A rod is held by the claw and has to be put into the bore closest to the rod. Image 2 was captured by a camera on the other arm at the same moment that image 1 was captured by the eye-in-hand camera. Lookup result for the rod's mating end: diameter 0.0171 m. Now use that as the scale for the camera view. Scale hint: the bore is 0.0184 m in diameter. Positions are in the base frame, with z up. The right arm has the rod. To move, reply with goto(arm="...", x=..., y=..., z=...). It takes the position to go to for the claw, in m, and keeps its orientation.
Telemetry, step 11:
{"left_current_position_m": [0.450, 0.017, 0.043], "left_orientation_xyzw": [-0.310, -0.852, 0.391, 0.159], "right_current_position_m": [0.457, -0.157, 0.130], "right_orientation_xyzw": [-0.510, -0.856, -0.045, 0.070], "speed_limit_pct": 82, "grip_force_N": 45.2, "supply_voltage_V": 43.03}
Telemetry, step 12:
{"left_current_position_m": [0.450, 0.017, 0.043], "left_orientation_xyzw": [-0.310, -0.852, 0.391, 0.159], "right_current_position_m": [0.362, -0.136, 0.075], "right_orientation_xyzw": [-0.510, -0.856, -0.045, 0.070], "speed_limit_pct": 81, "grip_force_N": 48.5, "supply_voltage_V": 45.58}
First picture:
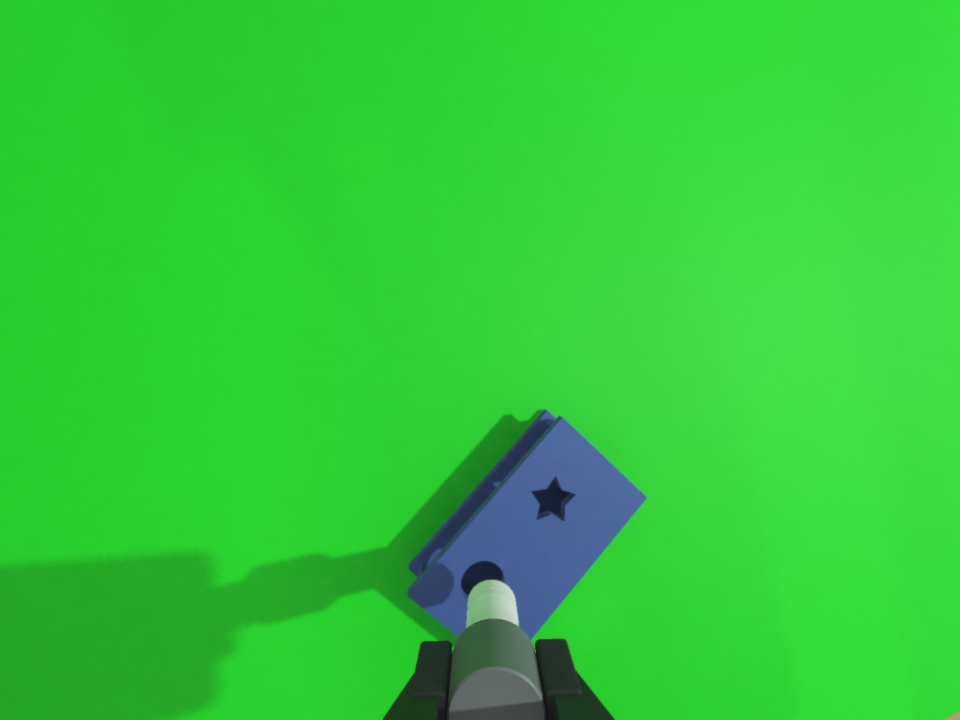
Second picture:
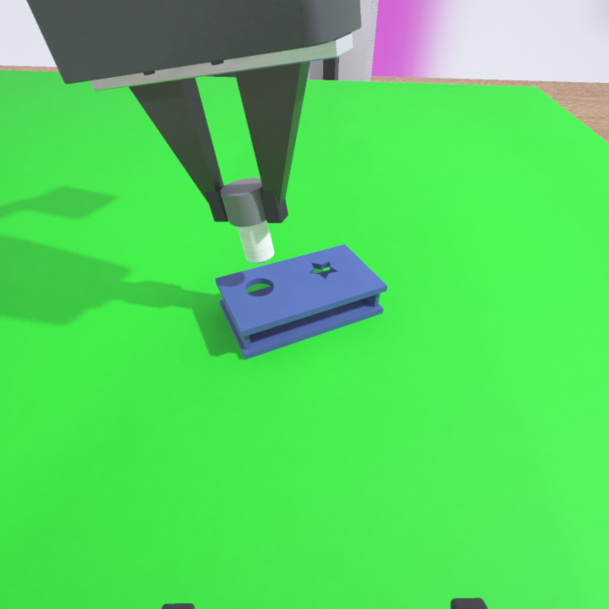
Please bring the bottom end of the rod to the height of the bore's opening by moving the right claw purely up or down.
goto(arm="right", x=0.362, y=-0.136, z=0.056)
